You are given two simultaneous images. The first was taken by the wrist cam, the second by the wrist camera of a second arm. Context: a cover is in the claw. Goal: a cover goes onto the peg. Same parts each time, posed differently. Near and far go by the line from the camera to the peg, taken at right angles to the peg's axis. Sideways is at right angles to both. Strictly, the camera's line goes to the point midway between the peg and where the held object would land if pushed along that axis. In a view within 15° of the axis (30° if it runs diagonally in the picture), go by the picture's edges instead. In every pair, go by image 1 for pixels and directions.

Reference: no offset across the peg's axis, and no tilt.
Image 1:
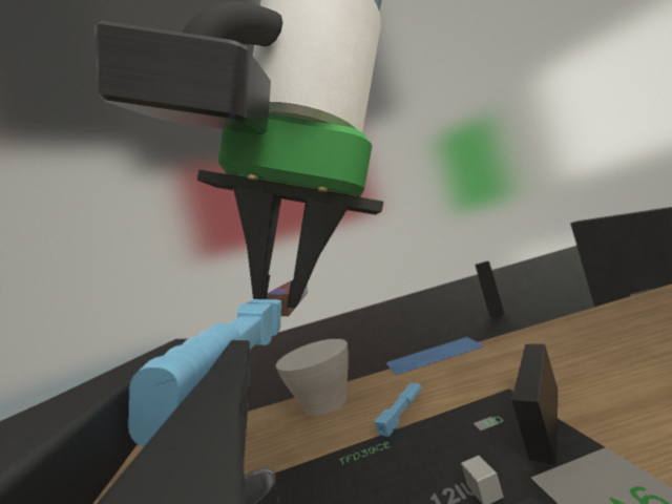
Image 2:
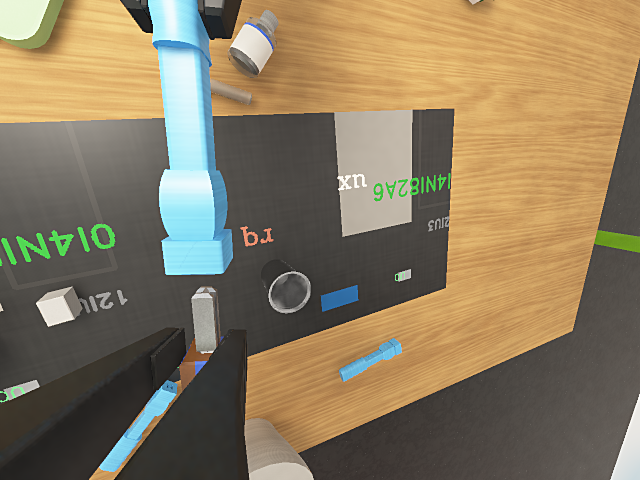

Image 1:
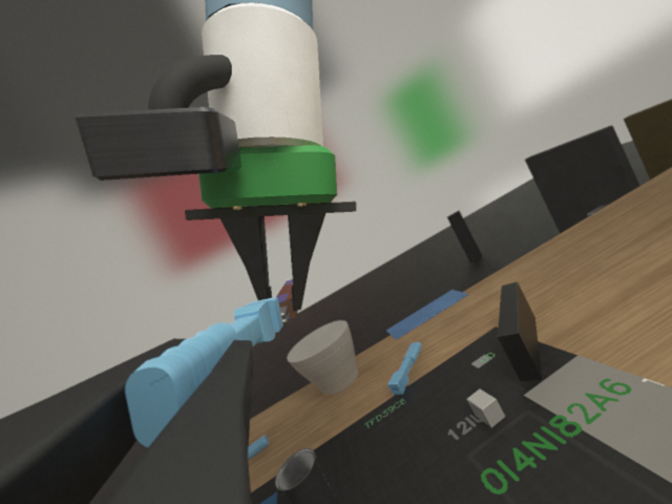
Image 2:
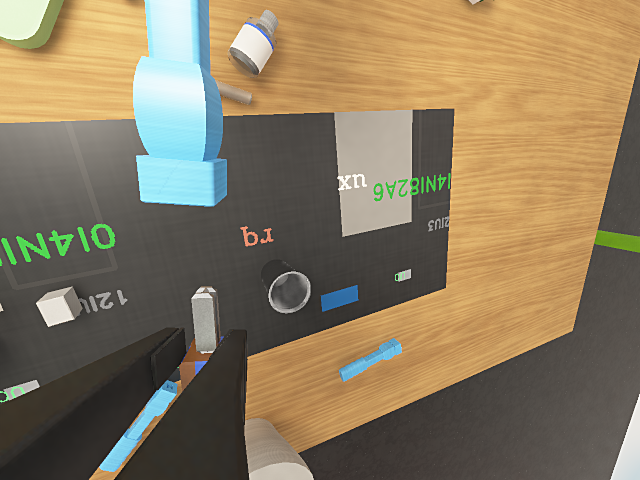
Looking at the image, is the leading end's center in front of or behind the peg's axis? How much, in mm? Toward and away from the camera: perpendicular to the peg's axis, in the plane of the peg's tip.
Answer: 7.3 mm in front

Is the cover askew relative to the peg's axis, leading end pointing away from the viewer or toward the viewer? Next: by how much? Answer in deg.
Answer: 1 degree away

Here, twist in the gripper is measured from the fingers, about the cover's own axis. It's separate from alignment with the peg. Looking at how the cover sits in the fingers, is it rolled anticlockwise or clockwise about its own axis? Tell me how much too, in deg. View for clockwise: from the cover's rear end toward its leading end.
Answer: 14 degrees anticlockwise

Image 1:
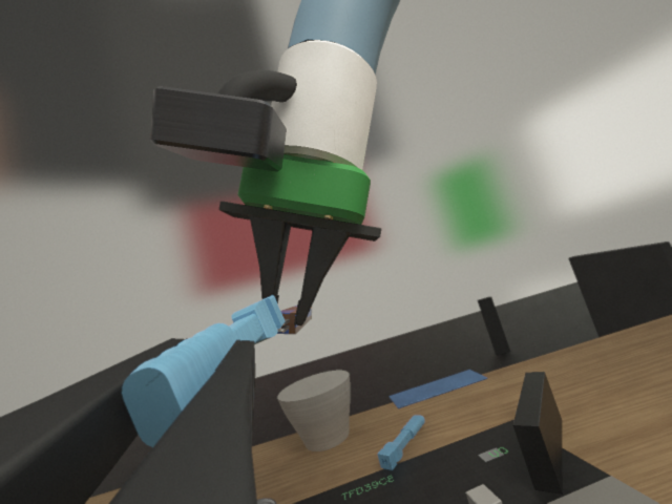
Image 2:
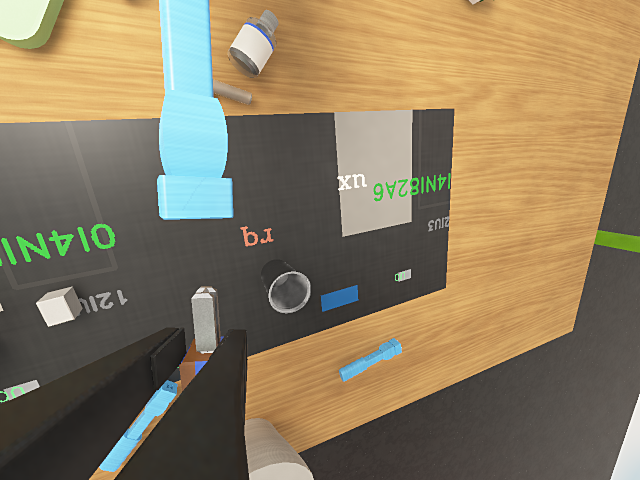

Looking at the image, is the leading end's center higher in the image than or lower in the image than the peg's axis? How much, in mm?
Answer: 8.7 mm higher

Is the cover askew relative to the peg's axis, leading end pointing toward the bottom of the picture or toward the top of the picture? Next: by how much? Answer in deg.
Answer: 7 degrees up

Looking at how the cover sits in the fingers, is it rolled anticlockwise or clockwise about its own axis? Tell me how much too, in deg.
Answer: 25 degrees anticlockwise
